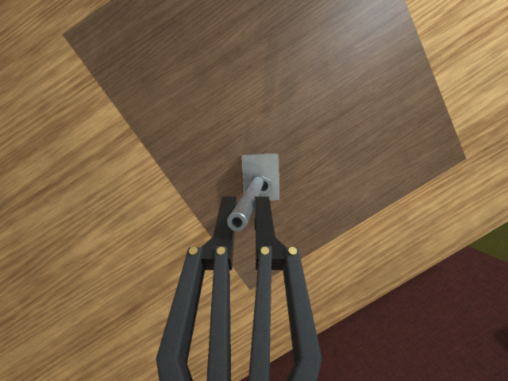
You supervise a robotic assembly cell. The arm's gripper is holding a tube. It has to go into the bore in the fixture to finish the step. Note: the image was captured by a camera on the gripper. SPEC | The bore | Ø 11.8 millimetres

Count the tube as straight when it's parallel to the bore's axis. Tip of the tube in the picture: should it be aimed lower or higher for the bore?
lower
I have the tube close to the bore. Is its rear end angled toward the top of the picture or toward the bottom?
Bottom
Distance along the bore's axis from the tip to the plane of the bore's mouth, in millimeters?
Can't tell exactly when looking along the axis: about 0 to 6 mm. A side view would help.
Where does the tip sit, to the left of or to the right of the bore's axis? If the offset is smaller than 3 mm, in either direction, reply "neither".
Left
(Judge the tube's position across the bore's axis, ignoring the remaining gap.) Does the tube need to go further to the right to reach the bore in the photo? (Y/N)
Y
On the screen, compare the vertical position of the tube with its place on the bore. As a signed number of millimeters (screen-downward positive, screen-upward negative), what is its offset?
-5.3 mm
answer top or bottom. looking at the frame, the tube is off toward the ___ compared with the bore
top
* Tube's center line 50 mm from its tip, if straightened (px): (263, 190)
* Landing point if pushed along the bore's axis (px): (258, 181)
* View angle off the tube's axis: 13°
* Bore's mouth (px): (263, 186)
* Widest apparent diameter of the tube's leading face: 10 px
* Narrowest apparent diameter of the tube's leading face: 10 px
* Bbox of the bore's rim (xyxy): [257, 180, 268, 191]
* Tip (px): (258, 181)
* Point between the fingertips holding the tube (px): (245, 203)
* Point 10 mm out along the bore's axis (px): (264, 187)
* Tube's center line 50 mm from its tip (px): (252, 193)
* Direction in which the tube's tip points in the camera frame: [0.12, -0.23, 0.96]
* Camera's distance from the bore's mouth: 23.4 cm
